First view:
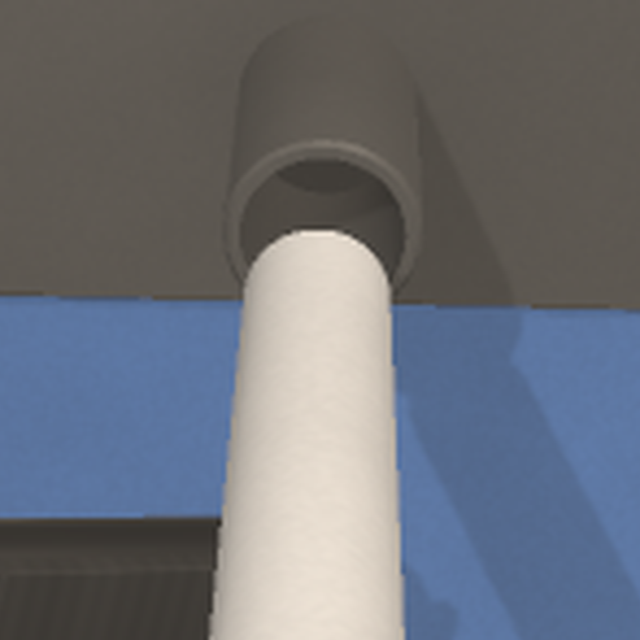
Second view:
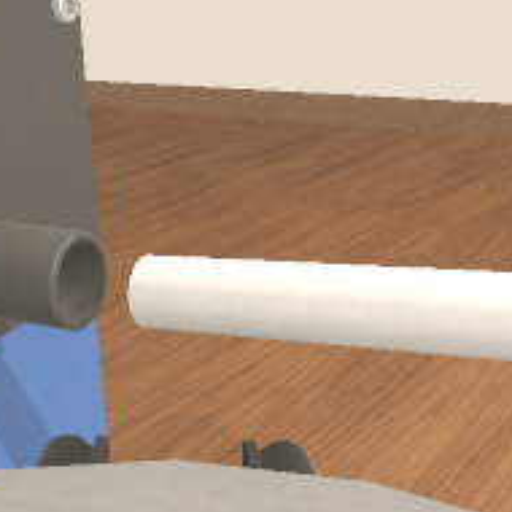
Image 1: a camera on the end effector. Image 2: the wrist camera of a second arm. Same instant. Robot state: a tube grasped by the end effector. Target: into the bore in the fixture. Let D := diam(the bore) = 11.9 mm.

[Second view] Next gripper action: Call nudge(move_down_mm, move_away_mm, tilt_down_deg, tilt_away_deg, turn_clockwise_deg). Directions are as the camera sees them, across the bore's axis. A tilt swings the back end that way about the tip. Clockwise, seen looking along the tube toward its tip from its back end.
nudge(-0.1, 0.3, 4, 1, 0)
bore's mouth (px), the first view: (322, 235)
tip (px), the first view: (317, 298)
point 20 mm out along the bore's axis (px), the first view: (319, 356)
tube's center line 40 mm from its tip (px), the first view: (309, 556)
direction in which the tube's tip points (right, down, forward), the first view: [0.00, -0.32, 0.95]
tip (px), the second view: (147, 291)
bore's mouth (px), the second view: (81, 281)
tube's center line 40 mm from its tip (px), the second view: (441, 311)
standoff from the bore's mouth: 11 mm
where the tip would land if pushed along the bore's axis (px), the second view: (80, 282)
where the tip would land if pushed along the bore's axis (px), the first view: (319, 235)
